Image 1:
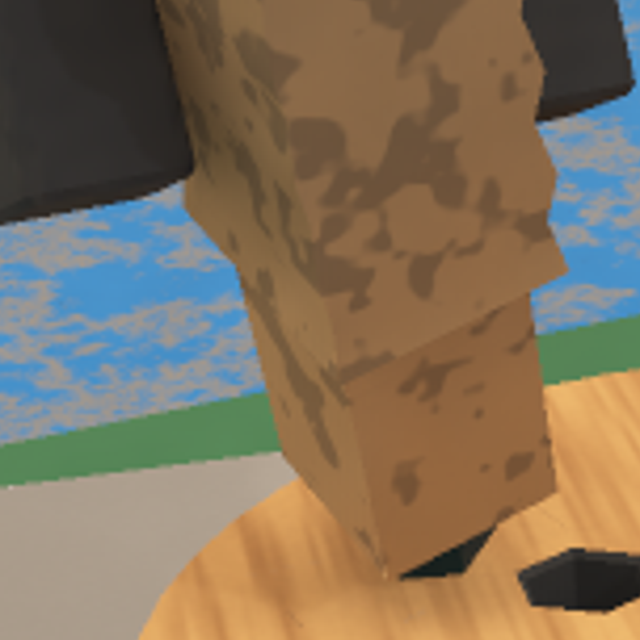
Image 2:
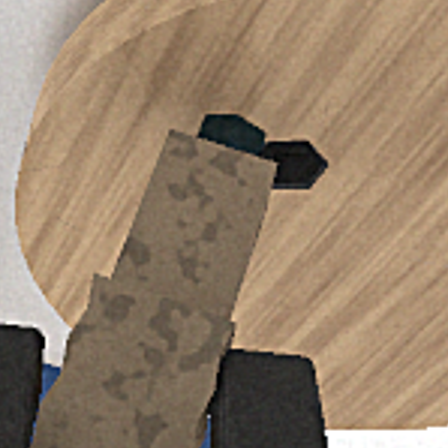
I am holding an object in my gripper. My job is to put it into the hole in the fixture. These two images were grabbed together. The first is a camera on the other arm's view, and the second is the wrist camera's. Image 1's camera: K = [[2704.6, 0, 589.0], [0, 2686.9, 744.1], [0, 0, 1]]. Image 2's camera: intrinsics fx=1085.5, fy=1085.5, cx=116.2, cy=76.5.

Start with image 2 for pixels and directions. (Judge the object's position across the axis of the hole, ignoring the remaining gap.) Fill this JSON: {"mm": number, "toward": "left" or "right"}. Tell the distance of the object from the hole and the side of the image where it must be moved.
{"mm": 7, "toward": "right"}
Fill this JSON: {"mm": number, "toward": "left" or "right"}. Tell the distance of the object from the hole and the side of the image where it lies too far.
{"mm": 7, "toward": "left"}
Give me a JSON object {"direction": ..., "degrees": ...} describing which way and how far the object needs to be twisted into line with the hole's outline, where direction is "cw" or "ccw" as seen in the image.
{"direction": "cw", "degrees": 19}
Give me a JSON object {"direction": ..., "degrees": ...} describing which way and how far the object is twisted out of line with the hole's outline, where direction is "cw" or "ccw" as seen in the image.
{"direction": "ccw", "degrees": 19}
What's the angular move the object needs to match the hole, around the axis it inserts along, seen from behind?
19 degrees clockwise
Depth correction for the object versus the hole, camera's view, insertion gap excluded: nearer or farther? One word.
farther
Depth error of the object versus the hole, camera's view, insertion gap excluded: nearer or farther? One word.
nearer
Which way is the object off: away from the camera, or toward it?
toward
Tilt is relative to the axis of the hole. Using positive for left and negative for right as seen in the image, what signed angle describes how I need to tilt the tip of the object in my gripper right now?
15°
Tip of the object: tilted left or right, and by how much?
Right by 15°
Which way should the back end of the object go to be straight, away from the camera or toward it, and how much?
Toward the camera, 15 degrees.
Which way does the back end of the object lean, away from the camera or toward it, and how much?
Away from the camera, 15 degrees.
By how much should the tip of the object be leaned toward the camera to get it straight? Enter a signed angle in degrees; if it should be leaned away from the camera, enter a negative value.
-15°
